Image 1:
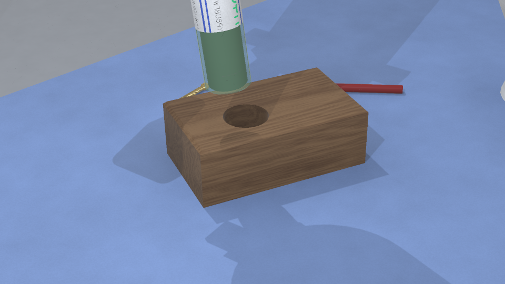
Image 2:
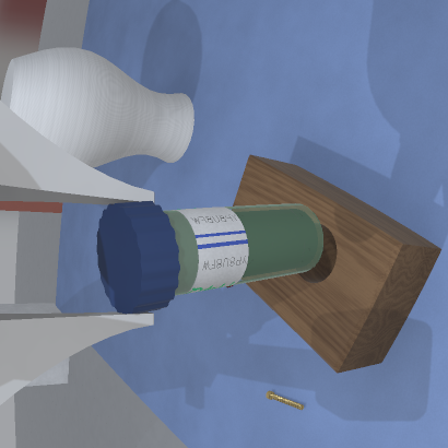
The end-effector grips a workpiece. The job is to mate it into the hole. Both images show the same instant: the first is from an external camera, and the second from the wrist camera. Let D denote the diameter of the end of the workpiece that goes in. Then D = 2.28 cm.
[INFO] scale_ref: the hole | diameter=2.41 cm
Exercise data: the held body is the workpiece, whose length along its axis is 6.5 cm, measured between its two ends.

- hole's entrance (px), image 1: [245, 115]
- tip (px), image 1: [228, 85]
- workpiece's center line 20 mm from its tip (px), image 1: [222, 47]
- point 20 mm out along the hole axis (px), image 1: [245, 82]
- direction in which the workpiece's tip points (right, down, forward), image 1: [0.13, 0.88, 0.46]
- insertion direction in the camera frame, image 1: [0.02, 0.84, 0.54]
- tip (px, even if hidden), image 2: [299, 237]
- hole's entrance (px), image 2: [313, 253]
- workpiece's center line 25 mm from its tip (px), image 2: [241, 244]
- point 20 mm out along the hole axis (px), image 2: [278, 250]
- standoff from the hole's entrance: 27.0 mm
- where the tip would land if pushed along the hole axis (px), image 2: [348, 242]
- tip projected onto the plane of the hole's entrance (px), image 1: [230, 132]

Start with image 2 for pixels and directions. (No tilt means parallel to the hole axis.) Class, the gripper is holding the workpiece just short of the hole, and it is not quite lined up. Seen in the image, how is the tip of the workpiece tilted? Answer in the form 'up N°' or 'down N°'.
up 8.0°

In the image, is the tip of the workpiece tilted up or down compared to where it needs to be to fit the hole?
up

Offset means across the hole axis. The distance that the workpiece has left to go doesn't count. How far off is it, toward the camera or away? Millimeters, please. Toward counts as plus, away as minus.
+17.5 mm

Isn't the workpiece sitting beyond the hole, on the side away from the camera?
No

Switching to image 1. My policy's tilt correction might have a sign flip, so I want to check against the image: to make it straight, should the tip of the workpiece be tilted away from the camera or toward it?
The tip should be tilted away from the camera.
